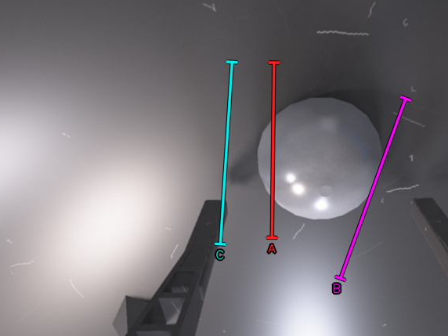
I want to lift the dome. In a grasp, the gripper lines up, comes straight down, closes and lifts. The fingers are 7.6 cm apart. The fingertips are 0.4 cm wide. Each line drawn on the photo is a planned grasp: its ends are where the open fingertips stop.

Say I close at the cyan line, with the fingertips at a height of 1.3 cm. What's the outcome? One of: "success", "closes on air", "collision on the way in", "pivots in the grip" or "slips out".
closes on air
